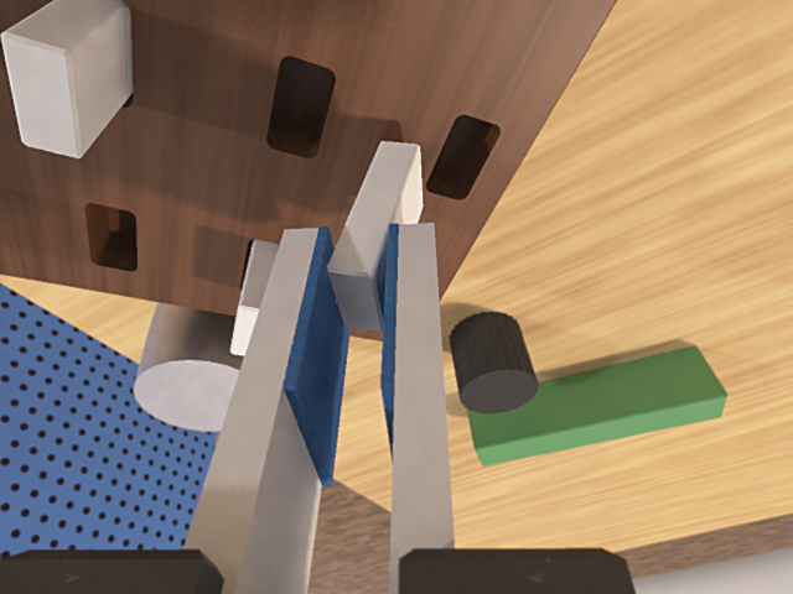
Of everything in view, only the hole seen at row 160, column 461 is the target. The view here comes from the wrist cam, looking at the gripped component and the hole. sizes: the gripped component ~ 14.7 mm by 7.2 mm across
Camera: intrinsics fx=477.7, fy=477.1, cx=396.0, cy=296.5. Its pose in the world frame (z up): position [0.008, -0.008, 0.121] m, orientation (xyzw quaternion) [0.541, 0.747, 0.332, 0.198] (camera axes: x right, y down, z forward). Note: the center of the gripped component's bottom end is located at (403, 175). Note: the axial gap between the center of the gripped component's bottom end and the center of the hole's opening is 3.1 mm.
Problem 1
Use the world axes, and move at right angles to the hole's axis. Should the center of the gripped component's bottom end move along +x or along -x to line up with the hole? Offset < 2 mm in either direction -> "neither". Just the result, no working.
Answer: -x
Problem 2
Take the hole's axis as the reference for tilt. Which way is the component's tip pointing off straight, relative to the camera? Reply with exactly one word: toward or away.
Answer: toward
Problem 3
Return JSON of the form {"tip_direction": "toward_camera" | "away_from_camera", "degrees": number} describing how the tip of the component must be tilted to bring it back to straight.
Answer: {"tip_direction": "away_from_camera", "degrees": 5}
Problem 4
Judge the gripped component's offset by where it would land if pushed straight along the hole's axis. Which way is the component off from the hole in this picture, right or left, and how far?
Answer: Left, 11.1 mm
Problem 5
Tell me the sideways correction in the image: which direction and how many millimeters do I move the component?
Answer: Right, 11.1 mm
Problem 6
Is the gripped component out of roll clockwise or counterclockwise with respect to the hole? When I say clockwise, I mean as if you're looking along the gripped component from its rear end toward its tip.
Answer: counterclockwise
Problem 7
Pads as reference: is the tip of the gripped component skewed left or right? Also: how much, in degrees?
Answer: right, 14°
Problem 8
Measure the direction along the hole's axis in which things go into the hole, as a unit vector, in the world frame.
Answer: [0.00, 0.00, -1.00]
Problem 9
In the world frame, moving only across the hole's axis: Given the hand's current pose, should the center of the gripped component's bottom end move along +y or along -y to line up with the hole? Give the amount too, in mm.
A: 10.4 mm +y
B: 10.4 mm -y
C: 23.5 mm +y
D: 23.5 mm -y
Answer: A
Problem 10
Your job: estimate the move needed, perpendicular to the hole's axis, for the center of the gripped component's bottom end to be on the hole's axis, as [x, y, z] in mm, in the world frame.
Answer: [-4.6, 10.4, 0.0]
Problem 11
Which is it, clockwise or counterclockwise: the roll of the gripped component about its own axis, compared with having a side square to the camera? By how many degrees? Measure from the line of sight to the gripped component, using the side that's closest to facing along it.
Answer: counterclockwise, 20°
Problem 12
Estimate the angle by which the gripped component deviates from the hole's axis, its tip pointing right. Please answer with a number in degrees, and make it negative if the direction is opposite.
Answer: 19
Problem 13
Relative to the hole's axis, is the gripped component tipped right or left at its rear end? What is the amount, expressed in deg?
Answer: left, 19°
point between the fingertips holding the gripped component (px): (367, 282)
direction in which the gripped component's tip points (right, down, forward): [0.24, -0.79, 0.56]
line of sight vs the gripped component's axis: 42°
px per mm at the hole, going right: 5.4
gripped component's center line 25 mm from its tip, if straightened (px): (415, 264)
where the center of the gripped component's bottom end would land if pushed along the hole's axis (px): (401, 166)
